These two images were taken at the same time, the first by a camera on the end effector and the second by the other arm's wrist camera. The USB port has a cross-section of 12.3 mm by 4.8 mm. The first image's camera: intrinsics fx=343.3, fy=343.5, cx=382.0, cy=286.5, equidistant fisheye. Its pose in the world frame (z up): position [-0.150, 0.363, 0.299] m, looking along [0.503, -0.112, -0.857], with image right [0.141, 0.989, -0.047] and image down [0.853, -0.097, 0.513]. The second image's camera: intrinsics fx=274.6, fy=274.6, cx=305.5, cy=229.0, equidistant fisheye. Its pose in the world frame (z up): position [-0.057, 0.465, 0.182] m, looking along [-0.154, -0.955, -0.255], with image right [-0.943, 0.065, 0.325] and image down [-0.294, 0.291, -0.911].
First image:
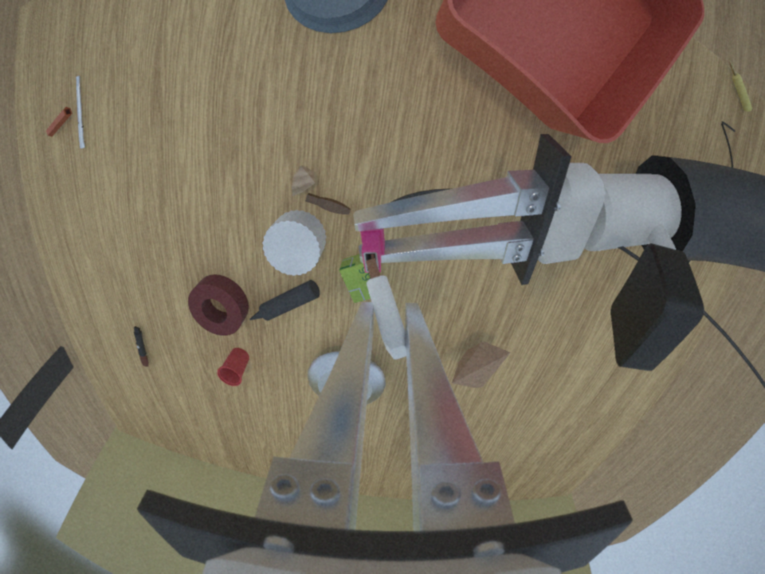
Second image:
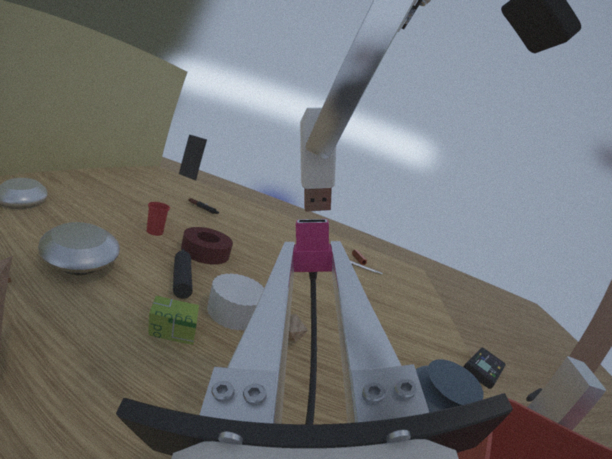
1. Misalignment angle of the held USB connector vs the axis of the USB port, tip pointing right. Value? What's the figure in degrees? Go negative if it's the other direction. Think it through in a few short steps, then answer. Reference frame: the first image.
Tip at (372, 267)
30 mm back along its center line: (388, 319)
If it were straight, that would be at (369, 322)
The difference has a component of 19.1 px right
At about 2.46 px/mm, that's 19.1 / 2.46 = 7.8 mm
Its back end leans asin(7.8 / 30) = 15° that way, so its tip points left
Answer: -15
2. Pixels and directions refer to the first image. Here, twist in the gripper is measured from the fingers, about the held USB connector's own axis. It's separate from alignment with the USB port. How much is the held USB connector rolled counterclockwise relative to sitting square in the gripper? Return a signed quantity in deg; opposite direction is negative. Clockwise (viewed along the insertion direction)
11
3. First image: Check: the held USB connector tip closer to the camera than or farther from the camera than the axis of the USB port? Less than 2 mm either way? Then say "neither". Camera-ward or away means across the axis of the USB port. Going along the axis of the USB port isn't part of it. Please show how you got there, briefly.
The first image: tip at (372, 267), USB port at (371, 262)
The second image: tip at (317, 209), USB port at (312, 220)
Let g be the gap along the axis, d the offset away from the first image's camera, and s the offset to the right in the first image
s ≈ 0.9 mm
In the first image it looks 2.5 mm out along the axis: 0.73 g + 0.68 d = 2.5
In the second image it looks 2.6 mm across the axis (right is positive): -0.99 d - 0.13 s = 2.6
Solving: g = 6.0 mm, d = -2.7 mm
Answer: Closer
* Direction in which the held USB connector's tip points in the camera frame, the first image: [-0.23, -0.74, 0.64]
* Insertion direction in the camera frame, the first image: [0.03, -0.78, 0.63]
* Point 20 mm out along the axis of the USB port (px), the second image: (311, 178)
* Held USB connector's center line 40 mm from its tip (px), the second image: (318, 122)
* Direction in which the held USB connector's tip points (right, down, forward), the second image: [0.01, 0.86, 0.51]
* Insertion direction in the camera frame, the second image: [0.02, 0.97, 0.26]
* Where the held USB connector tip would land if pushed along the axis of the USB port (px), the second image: (317, 221)
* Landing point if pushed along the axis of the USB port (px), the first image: (373, 258)
